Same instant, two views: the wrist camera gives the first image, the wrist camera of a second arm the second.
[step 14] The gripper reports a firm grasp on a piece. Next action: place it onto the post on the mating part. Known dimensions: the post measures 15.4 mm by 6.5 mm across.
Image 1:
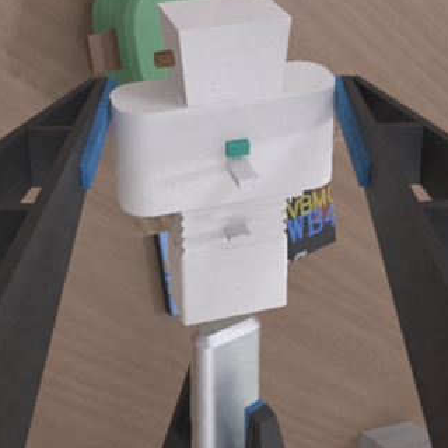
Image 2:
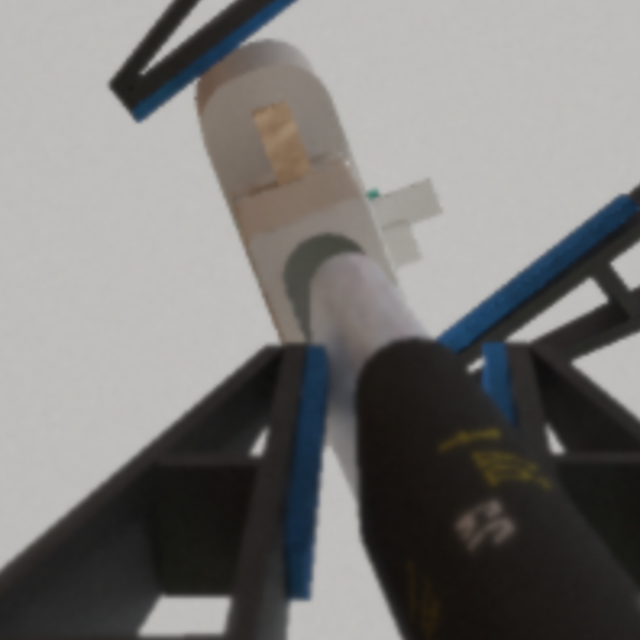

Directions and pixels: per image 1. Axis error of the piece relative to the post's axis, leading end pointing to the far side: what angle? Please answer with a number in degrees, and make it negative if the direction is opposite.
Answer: 2

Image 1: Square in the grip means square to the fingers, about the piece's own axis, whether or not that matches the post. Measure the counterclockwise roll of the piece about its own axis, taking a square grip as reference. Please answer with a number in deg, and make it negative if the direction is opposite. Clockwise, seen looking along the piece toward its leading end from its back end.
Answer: 17

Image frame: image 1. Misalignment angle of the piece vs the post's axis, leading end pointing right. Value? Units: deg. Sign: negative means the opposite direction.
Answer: 1

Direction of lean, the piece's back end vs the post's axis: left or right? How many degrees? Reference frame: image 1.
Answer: Left, 1 deg

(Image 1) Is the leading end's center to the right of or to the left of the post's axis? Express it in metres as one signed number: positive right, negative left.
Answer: 0.0003

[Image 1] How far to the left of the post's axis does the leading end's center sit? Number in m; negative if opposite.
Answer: -0.0003

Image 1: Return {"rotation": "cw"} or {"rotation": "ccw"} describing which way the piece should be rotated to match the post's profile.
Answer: {"rotation": "ccw"}
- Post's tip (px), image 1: (225, 322)
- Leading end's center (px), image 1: (227, 298)
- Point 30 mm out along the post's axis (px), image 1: (226, 185)
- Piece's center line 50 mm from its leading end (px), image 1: (223, 57)
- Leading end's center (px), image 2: (345, 323)
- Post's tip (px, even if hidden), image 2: (348, 339)
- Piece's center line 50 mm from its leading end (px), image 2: (299, 208)
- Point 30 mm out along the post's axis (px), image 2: (309, 270)
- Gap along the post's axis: 0.0058 m
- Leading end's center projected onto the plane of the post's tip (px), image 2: (354, 339)
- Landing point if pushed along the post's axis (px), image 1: (227, 323)
